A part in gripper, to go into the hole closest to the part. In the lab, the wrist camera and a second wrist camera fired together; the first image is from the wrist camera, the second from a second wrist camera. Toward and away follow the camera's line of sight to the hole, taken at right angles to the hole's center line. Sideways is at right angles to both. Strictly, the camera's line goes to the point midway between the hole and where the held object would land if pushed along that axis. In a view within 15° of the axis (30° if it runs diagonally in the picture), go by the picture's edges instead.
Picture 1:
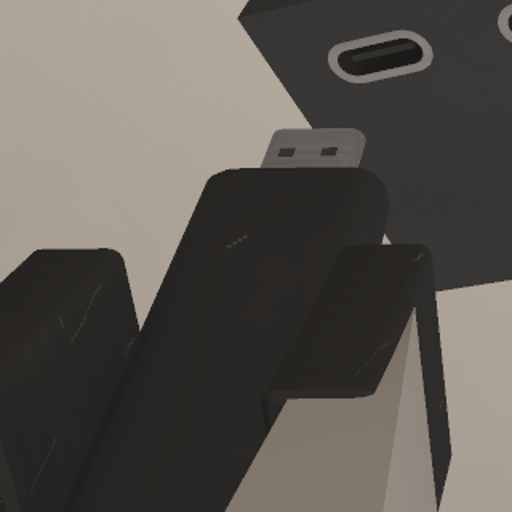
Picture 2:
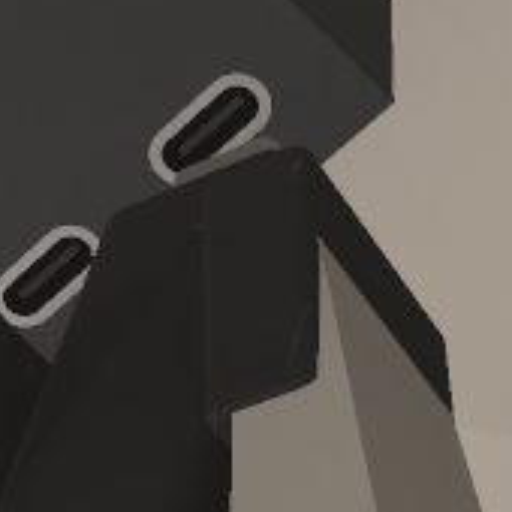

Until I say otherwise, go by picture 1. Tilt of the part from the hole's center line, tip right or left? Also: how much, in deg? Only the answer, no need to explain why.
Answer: left, 4 degrees
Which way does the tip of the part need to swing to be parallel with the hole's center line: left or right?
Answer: right
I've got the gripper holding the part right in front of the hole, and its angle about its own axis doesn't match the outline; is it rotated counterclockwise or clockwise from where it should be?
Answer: It's rotated 17° clockwise from where it should be.
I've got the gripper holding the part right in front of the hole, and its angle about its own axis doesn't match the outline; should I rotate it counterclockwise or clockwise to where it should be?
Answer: Rotate it 17° counterclockwise.
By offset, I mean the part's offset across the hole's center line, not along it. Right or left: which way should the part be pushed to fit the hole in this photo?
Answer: It should be pushed to the right.
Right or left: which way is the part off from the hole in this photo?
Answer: It's off to the left.
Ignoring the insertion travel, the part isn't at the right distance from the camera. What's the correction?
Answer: Bring it closer to the camera.
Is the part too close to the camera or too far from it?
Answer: Too far
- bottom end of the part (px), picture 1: (319, 136)
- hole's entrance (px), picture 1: (380, 57)
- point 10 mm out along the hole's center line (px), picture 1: (350, 125)
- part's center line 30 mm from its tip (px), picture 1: (217, 437)
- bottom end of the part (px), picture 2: (228, 167)
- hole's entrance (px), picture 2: (209, 130)
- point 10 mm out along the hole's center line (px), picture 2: (200, 189)
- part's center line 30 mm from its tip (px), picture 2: (155, 411)
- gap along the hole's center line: 10.7 mm
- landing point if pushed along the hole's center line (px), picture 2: (237, 105)
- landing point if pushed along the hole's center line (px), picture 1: (354, 63)
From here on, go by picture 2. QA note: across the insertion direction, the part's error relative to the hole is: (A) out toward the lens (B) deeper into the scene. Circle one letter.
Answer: A
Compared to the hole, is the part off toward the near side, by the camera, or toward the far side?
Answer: Toward the near side, 2.4 mm.
